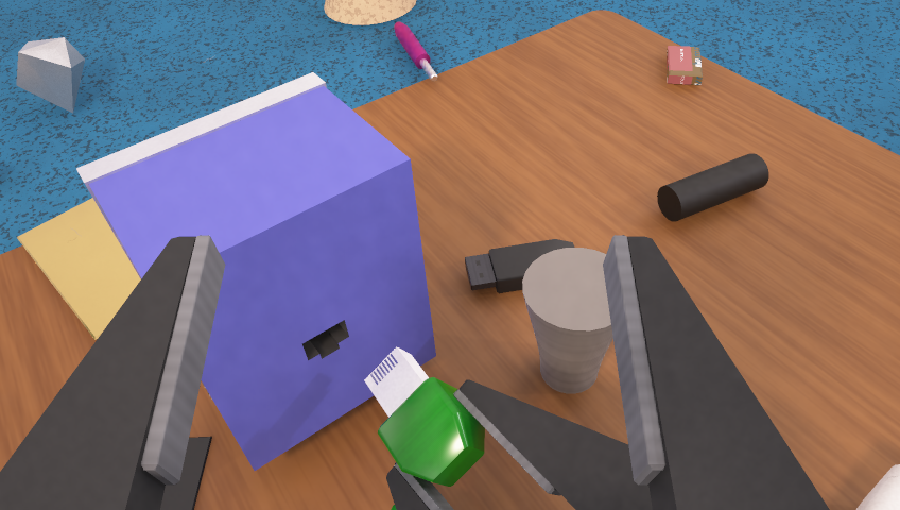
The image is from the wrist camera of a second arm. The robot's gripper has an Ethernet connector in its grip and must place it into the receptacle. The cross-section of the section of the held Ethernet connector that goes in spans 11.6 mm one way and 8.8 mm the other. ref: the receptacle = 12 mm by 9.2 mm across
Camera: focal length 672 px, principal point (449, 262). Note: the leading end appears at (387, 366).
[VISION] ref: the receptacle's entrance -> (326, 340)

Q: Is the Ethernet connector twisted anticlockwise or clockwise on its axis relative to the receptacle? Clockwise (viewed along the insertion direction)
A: anticlockwise
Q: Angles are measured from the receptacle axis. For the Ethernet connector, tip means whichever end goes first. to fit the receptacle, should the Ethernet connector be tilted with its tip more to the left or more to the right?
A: left
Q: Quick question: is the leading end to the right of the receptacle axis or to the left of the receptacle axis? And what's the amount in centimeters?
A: 0.77 cm right
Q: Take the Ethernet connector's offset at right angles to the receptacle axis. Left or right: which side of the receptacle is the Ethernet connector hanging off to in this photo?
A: right
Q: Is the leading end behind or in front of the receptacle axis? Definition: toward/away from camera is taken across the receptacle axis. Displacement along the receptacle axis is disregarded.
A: behind
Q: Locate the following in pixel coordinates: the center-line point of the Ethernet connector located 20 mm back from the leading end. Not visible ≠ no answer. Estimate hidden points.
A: (429, 425)
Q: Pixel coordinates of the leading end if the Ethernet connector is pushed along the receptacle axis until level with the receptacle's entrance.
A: (359, 332)
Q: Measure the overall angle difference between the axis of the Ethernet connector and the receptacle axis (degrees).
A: 3.6
